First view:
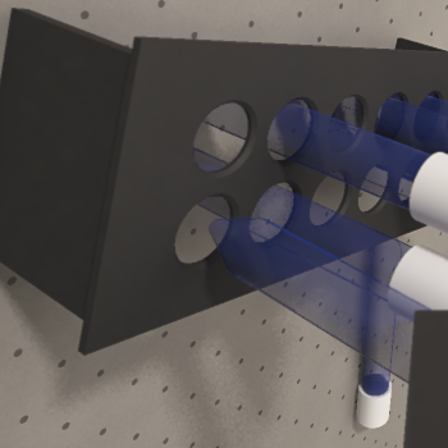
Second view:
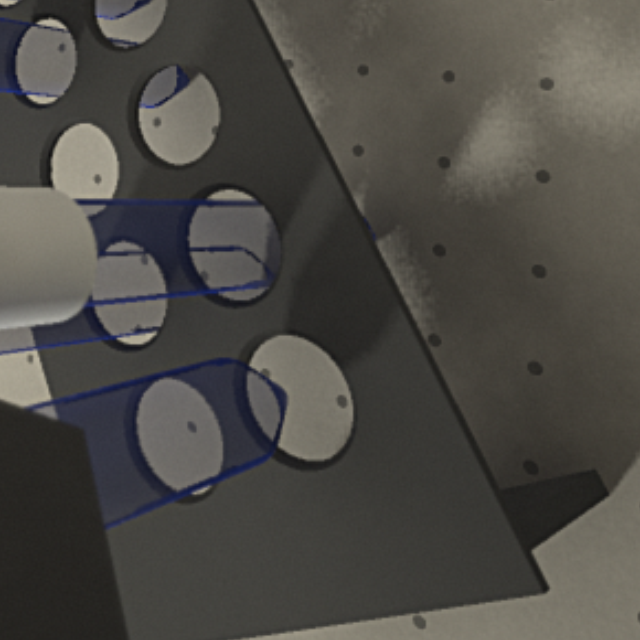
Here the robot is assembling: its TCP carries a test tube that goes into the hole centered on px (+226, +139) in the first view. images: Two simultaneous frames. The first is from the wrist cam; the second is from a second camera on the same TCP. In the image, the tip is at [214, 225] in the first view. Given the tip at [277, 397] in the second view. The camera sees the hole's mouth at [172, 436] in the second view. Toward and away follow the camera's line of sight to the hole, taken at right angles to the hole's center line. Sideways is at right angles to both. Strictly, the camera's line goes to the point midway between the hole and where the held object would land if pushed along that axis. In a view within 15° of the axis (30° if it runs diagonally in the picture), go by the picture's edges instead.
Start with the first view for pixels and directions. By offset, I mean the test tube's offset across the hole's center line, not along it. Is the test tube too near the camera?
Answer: No
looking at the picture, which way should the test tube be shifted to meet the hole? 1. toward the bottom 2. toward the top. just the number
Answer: 2
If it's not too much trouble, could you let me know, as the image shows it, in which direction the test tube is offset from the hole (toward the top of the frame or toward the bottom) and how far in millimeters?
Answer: Toward the bottom of the frame, 14.9 mm
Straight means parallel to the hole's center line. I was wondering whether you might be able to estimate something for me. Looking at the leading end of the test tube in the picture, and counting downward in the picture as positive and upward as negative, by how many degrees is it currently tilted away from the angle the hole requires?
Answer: -2°
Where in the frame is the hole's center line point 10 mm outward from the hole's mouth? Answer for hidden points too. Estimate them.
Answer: [265, 156]
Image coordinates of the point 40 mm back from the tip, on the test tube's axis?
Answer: [379, 322]
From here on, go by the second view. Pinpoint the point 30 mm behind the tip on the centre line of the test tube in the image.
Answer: [125, 447]
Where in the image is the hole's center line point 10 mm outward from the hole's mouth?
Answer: [123, 450]
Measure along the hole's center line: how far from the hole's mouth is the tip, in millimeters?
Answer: 0.7 mm
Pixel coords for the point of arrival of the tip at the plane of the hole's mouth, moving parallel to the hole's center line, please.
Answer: [279, 396]
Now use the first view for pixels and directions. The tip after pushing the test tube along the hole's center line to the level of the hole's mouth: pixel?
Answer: [212, 224]
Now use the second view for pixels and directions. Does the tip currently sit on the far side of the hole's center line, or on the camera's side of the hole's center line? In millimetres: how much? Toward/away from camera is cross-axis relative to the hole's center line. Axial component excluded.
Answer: camera's side, 16.8 mm
